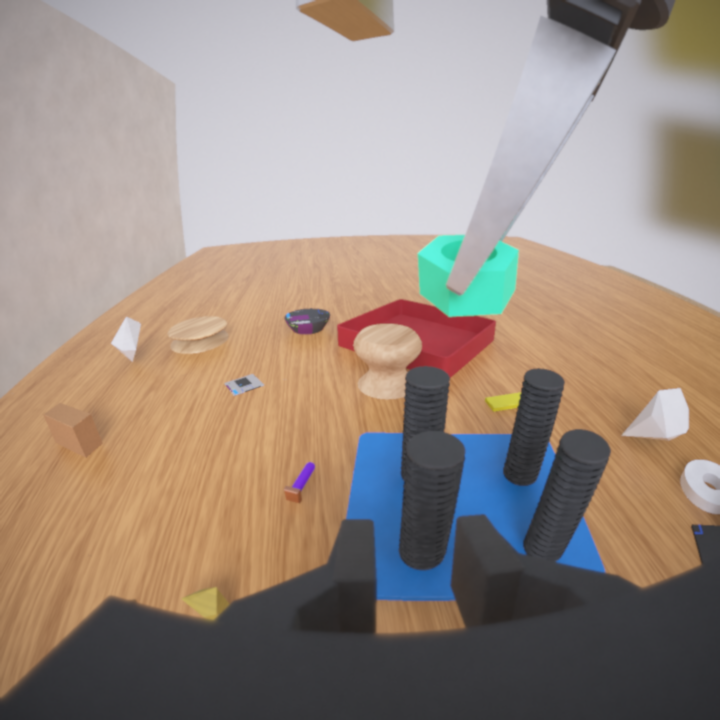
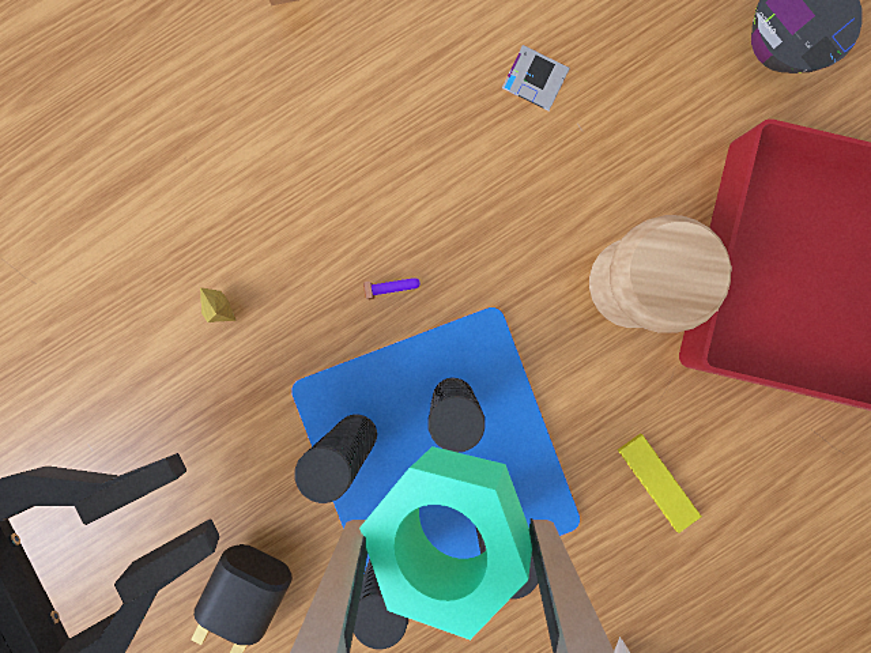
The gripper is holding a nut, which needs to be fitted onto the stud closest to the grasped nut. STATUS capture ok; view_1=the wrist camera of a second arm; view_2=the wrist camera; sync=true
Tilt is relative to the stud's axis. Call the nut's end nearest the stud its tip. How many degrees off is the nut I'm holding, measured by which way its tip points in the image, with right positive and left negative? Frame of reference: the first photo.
3°
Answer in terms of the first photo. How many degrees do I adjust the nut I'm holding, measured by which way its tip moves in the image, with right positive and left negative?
-3°
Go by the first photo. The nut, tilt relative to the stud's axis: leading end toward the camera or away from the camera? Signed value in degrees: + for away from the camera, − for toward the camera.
+15
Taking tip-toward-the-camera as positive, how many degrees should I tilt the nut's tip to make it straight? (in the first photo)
15 degrees
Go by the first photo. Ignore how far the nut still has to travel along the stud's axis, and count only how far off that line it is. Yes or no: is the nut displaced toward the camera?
Yes
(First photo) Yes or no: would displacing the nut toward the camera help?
No
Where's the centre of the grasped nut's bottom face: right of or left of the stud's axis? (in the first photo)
Right
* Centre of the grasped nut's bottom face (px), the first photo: (468, 292)
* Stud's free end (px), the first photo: (427, 375)
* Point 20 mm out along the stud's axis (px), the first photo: (430, 339)
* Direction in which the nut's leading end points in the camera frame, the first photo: [0.12, 0.77, 0.62]
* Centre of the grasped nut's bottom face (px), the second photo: (458, 517)
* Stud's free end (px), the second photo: (456, 424)
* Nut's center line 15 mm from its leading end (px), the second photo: (445, 542)
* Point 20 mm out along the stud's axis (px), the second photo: (458, 437)
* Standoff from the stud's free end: 46.9 mm
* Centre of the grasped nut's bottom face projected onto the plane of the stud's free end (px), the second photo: (454, 467)
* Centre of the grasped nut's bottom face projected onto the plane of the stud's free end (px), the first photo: (459, 383)
